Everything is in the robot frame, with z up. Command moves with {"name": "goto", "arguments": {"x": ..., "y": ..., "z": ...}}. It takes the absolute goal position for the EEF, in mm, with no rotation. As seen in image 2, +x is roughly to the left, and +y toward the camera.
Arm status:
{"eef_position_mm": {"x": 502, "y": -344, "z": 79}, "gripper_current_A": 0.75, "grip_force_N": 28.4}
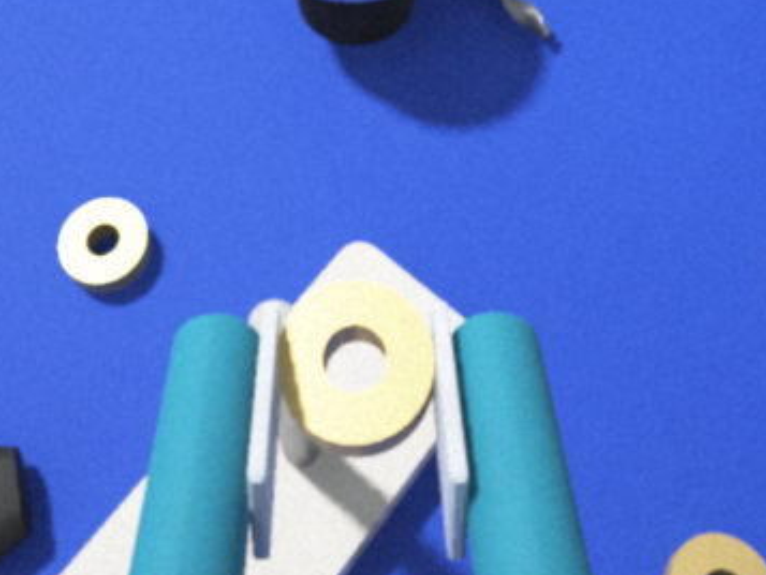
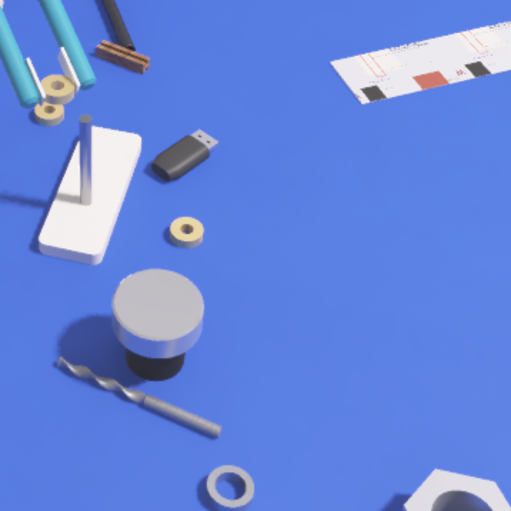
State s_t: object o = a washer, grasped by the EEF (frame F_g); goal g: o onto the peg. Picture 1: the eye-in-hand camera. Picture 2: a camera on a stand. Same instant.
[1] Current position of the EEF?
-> {"x": 502, "y": -344, "z": 79}
